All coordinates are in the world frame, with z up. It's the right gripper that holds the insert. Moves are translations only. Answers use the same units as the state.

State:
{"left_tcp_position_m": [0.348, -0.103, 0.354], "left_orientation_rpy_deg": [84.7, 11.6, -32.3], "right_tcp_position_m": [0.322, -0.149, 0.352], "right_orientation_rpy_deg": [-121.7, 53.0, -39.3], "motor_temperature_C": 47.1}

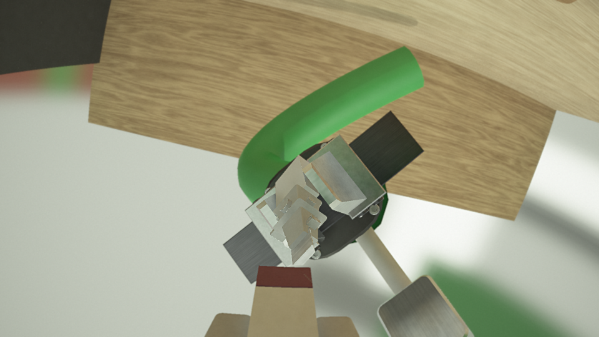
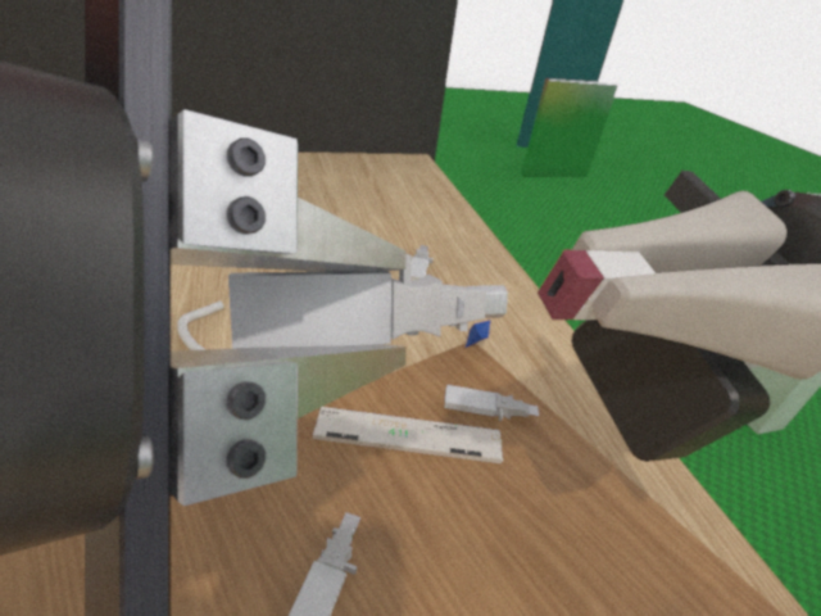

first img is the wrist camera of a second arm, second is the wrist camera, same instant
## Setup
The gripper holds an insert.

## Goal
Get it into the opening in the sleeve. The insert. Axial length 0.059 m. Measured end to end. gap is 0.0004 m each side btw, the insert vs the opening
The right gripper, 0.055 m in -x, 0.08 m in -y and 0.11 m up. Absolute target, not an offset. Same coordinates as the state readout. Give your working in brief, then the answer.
Now at [0.322, -0.149, 0.352]
Move by [-0.055, -0.080, 0.110]
x: 0.322 - 0.055 = 0.267
y: -0.149 - 0.080 = -0.229
z: 0.352 + 0.110 = 0.462
So: [0.267, -0.229, 0.462]

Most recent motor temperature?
47.1 C
